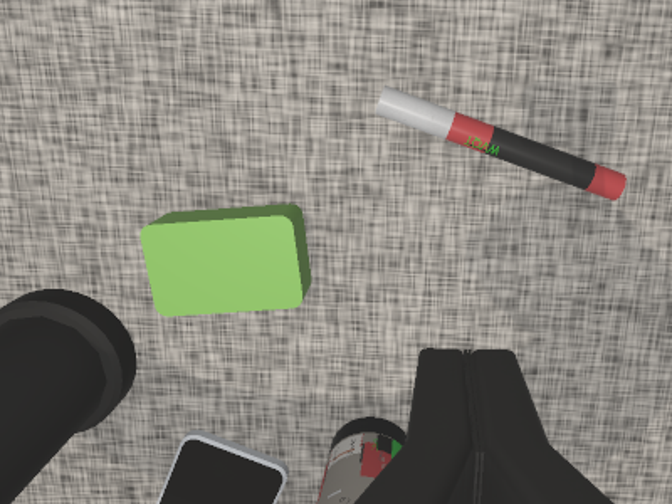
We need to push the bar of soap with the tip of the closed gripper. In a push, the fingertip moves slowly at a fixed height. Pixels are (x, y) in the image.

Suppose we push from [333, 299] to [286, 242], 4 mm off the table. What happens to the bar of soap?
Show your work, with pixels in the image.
In the image, it goes mostly up.
The center of mass is at [230, 259]. Projected to the push's height, it's at [234, 254].
The push's line passes right of the center of mass.
Pushing up, right of the center of mass, turns it counterclockwise.
Answer: It slides, and turns counterclockwise by about 25° (seen from above).
